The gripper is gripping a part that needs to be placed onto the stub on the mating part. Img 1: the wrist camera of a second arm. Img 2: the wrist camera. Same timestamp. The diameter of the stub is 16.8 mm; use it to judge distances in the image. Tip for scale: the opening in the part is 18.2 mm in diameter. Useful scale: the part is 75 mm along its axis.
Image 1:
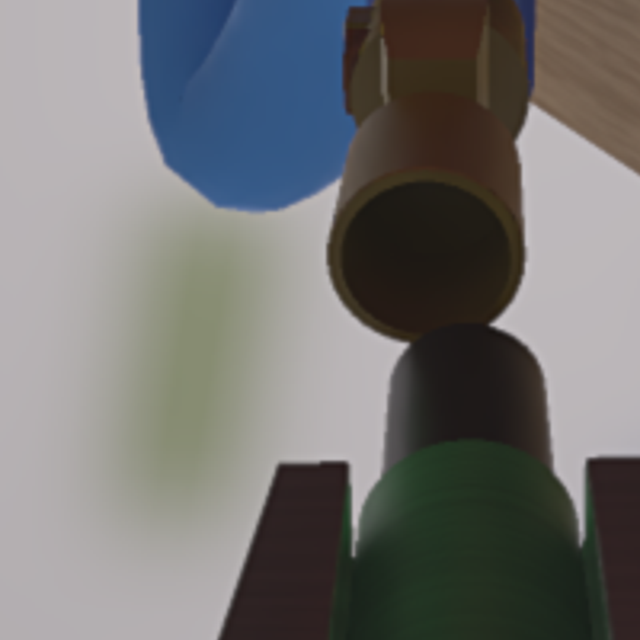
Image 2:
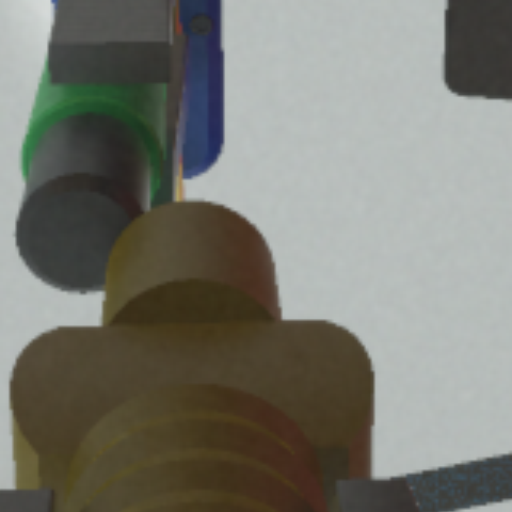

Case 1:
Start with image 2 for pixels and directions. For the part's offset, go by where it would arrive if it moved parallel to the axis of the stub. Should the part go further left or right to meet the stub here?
left
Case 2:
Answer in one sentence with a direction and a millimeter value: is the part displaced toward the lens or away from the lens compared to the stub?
It is displaced 3.1 mm away from the lens.
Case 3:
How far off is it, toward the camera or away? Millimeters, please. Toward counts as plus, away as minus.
-3.1 mm
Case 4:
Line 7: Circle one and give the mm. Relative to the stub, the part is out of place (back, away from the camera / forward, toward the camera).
Back, away from the camera, 3.1 mm
